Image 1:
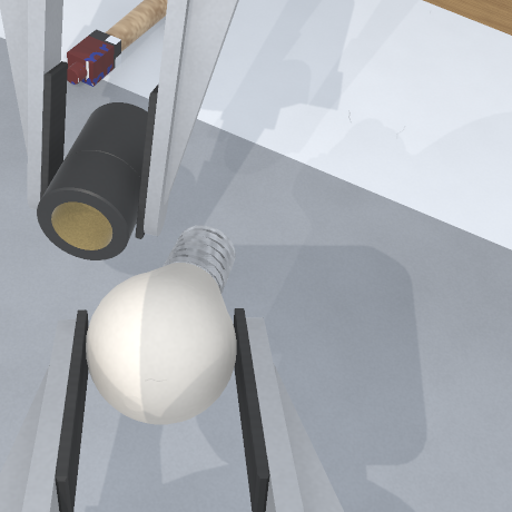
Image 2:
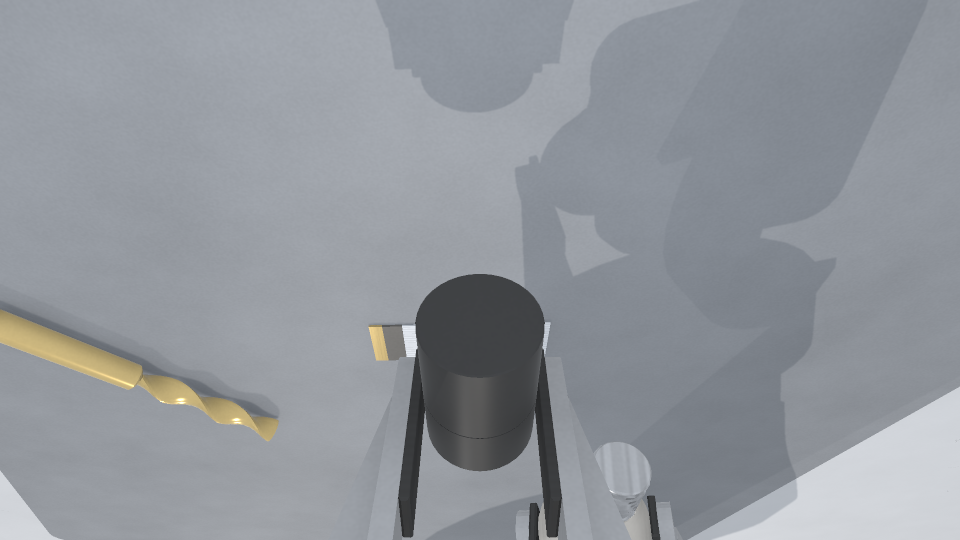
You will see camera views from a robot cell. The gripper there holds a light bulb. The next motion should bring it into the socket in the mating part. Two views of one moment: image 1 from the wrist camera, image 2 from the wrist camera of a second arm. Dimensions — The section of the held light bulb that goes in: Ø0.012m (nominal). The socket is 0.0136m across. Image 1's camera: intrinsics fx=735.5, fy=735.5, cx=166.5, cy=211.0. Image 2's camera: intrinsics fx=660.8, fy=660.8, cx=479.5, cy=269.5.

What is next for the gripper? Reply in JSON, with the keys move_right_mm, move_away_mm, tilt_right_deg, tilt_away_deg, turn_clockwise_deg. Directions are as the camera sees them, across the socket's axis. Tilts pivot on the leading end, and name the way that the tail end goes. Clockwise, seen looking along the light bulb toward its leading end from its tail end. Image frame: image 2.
{"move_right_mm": -28.4, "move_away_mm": 0.4, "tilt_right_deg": 4, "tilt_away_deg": 6, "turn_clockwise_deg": 0}
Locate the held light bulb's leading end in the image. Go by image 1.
[207, 248]
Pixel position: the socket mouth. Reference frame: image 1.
[81, 226]
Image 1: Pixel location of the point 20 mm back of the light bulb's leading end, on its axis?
[174, 318]
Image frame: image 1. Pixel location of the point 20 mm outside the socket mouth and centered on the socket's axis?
[46, 296]
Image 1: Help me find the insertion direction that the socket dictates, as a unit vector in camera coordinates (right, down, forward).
[0.25, -0.65, 0.72]
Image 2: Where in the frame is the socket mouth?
[479, 422]
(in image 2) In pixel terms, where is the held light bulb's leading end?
[622, 466]
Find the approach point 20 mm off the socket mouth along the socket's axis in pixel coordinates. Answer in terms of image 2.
[479, 467]
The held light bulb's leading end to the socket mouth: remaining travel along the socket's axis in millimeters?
5 mm
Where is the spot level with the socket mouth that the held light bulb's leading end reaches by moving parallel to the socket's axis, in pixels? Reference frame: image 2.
[626, 454]
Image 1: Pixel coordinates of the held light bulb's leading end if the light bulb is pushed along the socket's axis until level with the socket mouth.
[212, 230]
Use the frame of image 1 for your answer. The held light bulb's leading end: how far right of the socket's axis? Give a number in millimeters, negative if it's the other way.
+25
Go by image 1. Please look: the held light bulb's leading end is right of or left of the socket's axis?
right
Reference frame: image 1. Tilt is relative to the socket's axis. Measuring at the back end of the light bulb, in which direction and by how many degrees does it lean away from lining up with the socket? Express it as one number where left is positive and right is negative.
+6°
